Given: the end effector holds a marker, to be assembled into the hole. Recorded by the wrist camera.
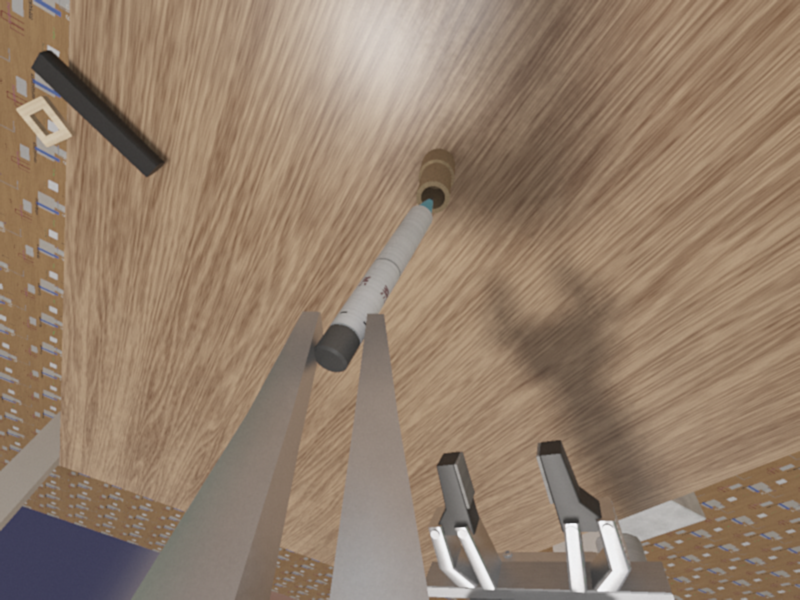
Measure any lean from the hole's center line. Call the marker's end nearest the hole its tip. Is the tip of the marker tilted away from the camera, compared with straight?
No
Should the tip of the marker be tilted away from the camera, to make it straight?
Yes
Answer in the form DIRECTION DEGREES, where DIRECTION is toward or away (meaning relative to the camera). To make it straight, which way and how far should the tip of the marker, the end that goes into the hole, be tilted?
away 6
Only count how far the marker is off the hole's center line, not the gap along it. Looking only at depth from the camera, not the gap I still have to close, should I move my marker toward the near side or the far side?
Toward the far side.
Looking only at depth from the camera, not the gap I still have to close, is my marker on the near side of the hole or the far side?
It's on the near side.
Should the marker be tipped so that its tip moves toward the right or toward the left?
Its tip should move toward the left.
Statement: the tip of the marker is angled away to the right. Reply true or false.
true
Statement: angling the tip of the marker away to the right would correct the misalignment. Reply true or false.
false
